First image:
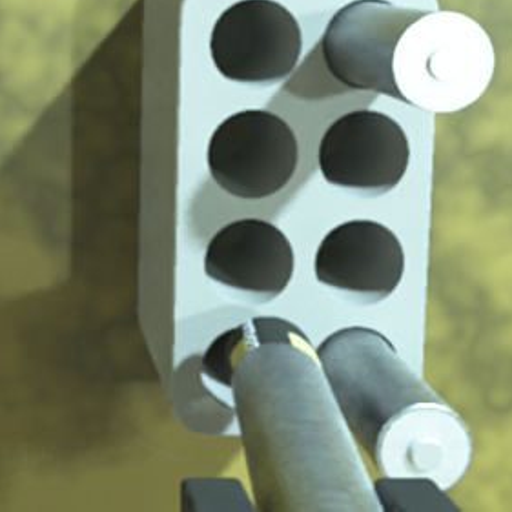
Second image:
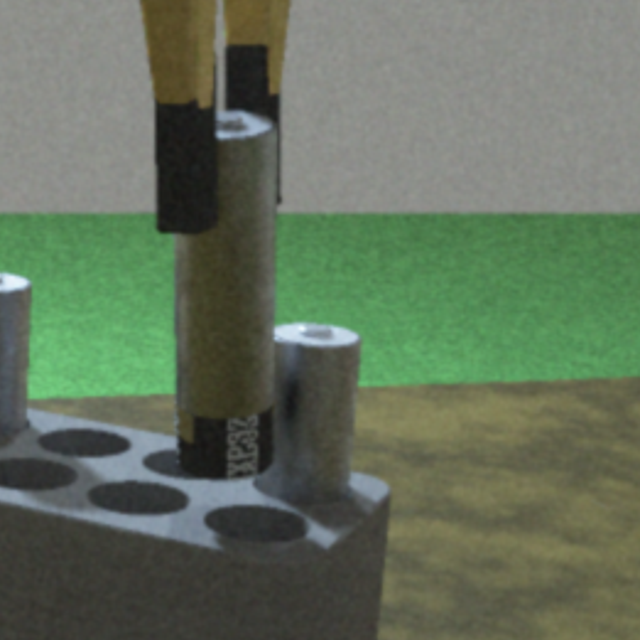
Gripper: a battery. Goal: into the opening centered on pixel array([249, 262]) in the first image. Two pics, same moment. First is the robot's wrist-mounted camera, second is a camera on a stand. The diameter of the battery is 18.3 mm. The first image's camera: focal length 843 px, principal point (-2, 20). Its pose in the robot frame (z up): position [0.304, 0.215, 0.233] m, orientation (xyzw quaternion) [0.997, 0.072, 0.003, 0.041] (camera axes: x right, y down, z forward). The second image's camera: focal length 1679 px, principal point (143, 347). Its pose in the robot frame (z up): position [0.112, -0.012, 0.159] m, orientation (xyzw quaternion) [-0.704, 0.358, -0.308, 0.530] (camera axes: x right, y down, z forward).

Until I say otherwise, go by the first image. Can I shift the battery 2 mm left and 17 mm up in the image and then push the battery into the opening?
Not yet. Swing the battery's tail end 10° right, pivoting on its tip. Then make that move, and slide it straight in.
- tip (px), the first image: (269, 356)
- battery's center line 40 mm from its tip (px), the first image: (304, 470)
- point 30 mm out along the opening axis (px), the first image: (296, 321)
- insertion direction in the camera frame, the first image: [0.00, -0.08, 1.00]
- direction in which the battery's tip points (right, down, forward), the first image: [0.17, -0.08, 0.98]
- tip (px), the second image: (224, 460)
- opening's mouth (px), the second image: (138, 497)
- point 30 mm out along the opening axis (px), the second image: (147, 346)
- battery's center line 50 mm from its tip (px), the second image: (224, 206)
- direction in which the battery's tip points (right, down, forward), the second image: [0.02, 0.92, 0.39]
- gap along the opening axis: 10 mm
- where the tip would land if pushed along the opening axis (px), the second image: (221, 512)
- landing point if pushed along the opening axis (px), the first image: (254, 334)
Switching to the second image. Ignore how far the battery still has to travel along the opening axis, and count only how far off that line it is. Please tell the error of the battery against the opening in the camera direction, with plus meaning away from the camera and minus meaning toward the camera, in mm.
-5 mm
